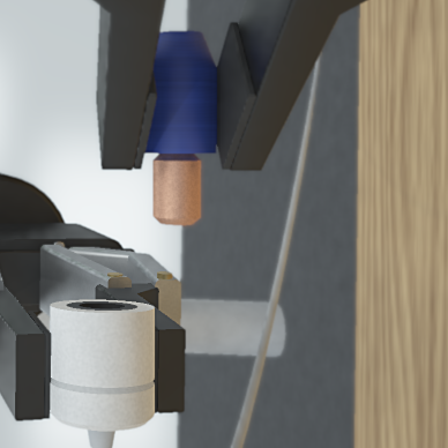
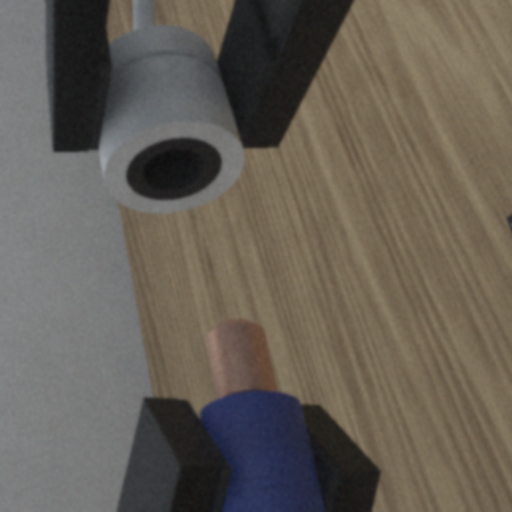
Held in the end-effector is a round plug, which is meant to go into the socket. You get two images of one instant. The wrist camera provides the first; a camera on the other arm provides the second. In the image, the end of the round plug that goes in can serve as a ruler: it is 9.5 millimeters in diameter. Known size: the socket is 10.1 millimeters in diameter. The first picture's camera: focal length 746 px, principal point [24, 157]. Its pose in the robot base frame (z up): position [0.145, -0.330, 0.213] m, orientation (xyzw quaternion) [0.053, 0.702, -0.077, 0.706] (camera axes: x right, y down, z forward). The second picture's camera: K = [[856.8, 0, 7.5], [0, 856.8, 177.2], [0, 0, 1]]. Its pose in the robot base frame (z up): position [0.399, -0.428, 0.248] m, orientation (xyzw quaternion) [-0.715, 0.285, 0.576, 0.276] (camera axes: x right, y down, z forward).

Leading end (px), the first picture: [176, 223]
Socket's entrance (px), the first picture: [101, 305]
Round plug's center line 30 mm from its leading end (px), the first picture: [177, 72]
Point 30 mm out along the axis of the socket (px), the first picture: [102, 169]
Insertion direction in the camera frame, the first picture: [-0.01, 1.00, -0.07]
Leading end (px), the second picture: [234, 327]
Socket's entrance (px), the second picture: [173, 170]
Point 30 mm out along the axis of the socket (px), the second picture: [210, 332]
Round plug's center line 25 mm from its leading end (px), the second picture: [263, 481]
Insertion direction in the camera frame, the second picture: [-0.05, -0.76, 0.65]
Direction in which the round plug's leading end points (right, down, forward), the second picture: [-0.02, -0.81, 0.58]
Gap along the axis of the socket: 18 mm
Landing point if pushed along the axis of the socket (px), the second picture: [211, 237]
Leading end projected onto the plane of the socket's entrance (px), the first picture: [176, 317]
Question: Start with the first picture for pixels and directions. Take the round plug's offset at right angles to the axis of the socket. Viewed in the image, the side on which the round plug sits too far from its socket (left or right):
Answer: Right
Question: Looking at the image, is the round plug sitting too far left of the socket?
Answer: No
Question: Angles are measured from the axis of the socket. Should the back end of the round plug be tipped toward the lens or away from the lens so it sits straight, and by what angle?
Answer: Away from the lens, 5.2°
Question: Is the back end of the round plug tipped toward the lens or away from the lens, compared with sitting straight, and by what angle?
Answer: Toward the lens, 5.2°
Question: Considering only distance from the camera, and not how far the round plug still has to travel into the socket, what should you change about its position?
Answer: Move it farther from the camera
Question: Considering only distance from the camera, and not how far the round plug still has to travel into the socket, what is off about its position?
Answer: It is too close to the camera
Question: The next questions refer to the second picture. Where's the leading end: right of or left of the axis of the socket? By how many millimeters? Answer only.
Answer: Right, 4 mm
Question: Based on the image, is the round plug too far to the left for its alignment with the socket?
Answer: No
